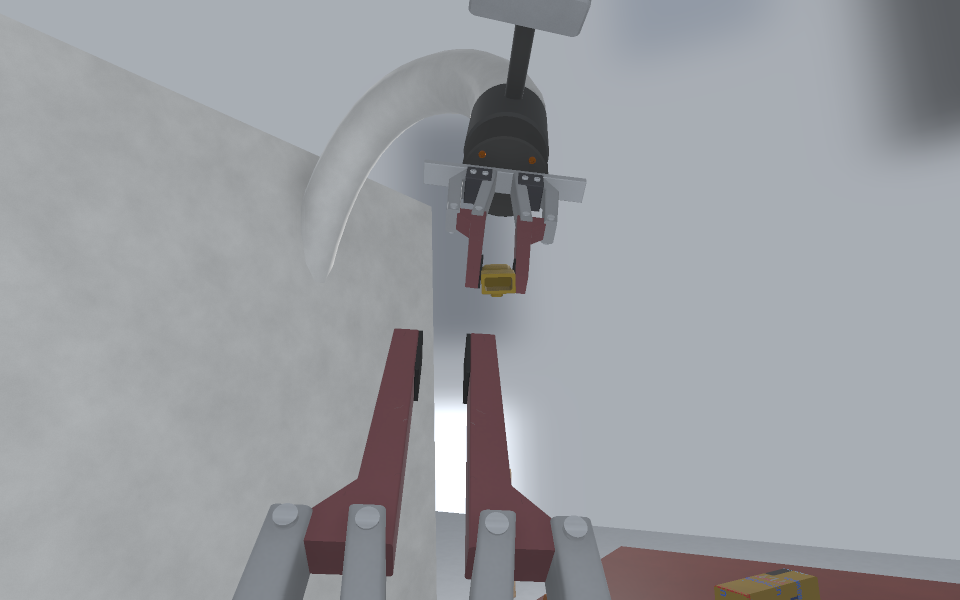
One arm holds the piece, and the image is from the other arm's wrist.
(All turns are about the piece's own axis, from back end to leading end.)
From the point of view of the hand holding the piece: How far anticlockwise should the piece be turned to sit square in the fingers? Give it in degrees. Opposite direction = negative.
8.5

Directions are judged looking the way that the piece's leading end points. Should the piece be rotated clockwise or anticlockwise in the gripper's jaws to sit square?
anticlockwise
